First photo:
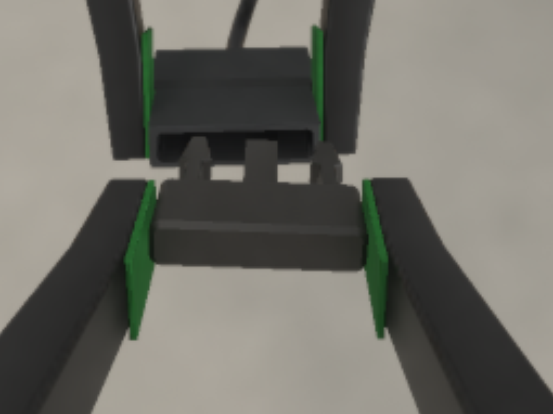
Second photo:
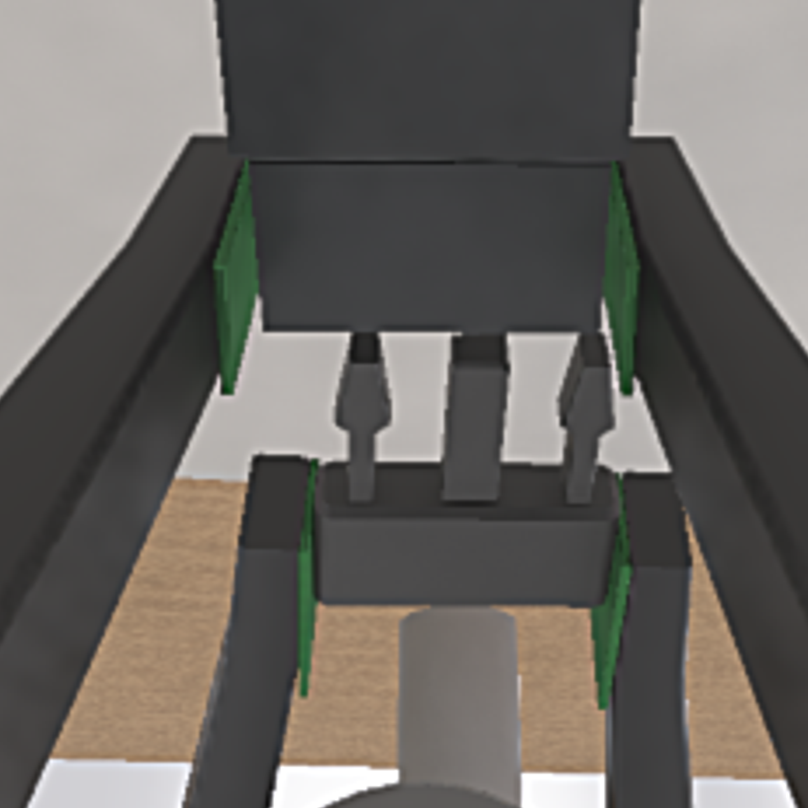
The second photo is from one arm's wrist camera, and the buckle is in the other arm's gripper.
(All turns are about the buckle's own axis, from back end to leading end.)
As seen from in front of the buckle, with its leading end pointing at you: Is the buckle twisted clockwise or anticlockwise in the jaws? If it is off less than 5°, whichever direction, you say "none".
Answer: none

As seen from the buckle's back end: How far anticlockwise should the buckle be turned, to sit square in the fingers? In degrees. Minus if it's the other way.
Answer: +2.7

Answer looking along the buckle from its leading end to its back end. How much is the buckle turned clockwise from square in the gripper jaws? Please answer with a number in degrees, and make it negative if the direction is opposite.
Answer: -2.7
